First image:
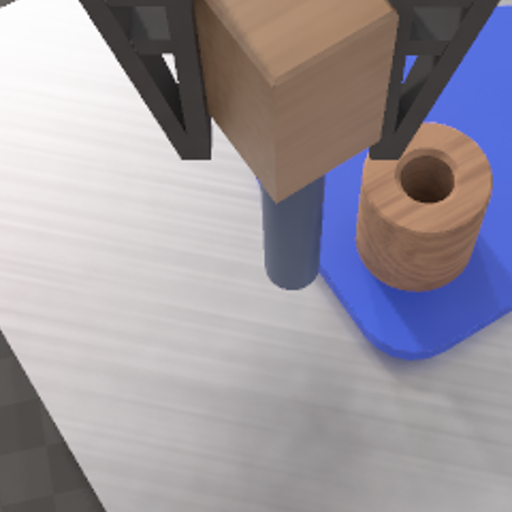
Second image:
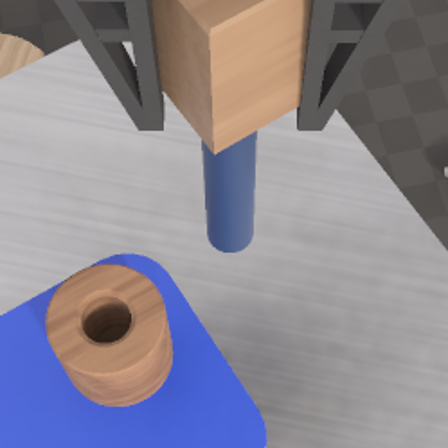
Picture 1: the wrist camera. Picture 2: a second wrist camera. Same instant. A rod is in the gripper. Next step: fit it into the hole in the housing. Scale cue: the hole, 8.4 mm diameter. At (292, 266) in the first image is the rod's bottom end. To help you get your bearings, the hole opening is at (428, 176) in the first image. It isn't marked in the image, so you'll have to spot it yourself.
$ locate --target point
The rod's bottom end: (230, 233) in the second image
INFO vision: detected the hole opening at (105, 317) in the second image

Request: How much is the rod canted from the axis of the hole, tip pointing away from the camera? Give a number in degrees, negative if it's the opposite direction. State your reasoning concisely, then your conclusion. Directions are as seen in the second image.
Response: If it were straight, the rod would be seen about 25° from end-on
It's seen about 28° from end-on
Its top leans 28 - 25 = 3° away from the camera, so its tip points toward the camera
Answer: -3

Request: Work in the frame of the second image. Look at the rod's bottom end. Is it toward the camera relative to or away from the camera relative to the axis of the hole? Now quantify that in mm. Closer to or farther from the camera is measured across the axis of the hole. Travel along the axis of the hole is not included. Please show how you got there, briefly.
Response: The second image: tip at (230, 233), hole at (105, 317)
The first image: tip at (292, 266), hole at (428, 176)
Let g be the gap along the axis, d the offset away from the second image's camera, and s the offset to the right in the second image
s ≈ 23.1 mm
In the second image it looks 6.2 mm out along the axis: 0.36 g + 0.91 d - 0.19 s = 6.2
In the first image it looks -16.7 mm out along the axis: 0.52 g - 0.78 d - 0.34 s = -16.7
Solving: g = 0.3 mm, d = 11.5 mm
Answer: Away, 11.5 mm

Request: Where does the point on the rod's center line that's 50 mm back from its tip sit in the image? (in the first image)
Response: (293, 76)

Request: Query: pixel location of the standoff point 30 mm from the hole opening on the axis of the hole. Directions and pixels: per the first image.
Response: (454, 55)

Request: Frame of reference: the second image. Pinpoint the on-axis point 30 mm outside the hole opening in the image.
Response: (77, 243)

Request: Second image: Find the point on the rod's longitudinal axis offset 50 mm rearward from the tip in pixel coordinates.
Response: (227, 44)

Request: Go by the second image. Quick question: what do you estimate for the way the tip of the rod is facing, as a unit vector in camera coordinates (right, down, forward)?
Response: [-0.02, 0.42, 0.91]

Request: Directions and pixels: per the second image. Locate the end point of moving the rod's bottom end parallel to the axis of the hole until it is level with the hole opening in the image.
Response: (230, 234)

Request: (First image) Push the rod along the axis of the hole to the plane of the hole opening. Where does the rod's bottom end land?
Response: (292, 267)
